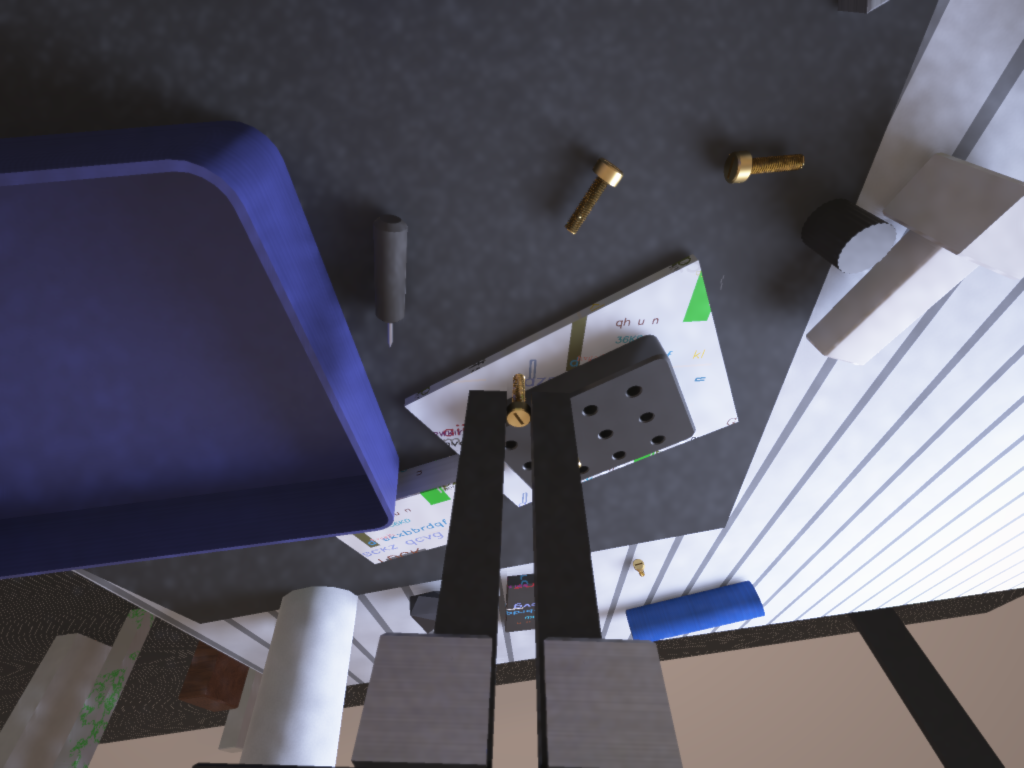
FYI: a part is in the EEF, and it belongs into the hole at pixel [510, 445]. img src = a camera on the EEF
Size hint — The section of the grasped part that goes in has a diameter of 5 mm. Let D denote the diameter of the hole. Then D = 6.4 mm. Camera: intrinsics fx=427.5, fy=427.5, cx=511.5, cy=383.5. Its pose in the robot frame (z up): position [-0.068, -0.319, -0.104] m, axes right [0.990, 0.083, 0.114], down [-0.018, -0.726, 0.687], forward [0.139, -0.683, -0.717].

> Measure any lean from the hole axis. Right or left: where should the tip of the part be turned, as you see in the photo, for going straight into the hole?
left
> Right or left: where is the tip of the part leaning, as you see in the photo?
right
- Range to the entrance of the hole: 20.8 cm
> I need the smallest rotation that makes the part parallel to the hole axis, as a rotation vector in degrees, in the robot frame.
[3, 8, 0]
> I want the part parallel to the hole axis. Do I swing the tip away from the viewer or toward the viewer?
Toward
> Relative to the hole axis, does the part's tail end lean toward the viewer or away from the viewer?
Toward
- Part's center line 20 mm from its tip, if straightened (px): (525, 413)
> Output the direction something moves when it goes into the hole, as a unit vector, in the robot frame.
[0.00, 0.00, -1.00]
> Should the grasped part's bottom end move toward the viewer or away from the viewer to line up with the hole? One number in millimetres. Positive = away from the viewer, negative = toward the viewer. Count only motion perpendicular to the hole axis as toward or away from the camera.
44
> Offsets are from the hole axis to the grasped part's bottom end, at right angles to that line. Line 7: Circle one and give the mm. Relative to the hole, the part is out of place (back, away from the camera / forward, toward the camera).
Forward, toward the camera, 44 mm
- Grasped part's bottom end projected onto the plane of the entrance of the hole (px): (518, 377)
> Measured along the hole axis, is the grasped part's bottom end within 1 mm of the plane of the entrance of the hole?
Yes
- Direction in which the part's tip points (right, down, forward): [0.02, -0.64, 0.77]
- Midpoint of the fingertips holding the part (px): (518, 399)
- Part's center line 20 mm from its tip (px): (518, 411)
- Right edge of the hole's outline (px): (516, 444)
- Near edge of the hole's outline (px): (509, 441)
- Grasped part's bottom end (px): (518, 378)
